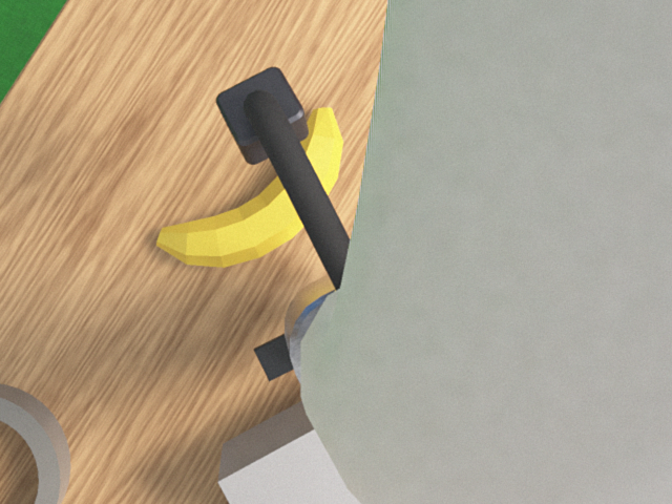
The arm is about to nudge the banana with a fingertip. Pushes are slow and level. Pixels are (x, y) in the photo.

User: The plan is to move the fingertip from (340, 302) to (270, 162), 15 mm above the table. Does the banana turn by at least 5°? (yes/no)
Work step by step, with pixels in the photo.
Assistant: In the photo, it goes mostly up.
The center of mass is at (267, 206).
The push's line passes right of the center of mass.
Pushing up, right of the center of mass, turns it counterclockwise.
Answer: yes
